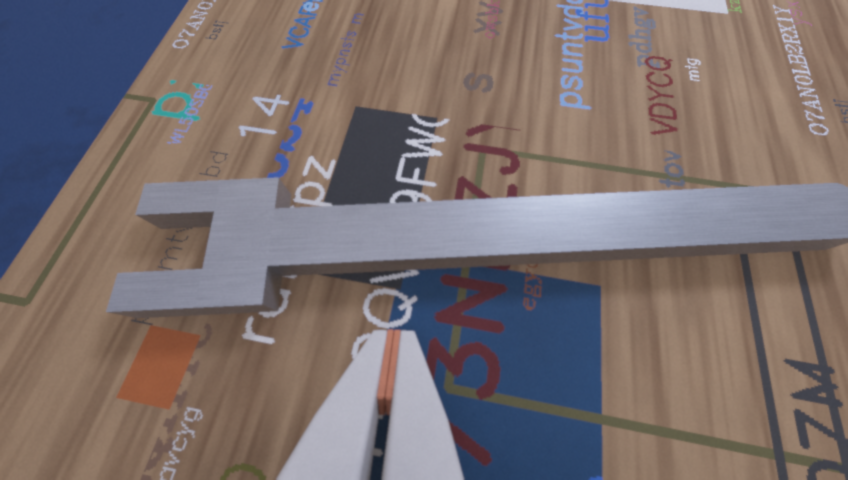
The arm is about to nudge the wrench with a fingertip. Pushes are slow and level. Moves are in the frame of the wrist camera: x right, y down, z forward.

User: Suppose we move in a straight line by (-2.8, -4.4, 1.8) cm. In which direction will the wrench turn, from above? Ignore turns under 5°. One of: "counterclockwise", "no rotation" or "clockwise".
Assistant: clockwise

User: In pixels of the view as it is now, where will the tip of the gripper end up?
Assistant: (321, 201)

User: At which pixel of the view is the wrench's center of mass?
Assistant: (463, 234)

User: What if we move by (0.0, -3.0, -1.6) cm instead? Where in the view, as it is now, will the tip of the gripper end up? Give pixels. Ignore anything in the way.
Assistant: (391, 241)

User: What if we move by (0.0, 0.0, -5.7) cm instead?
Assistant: (358, 455)
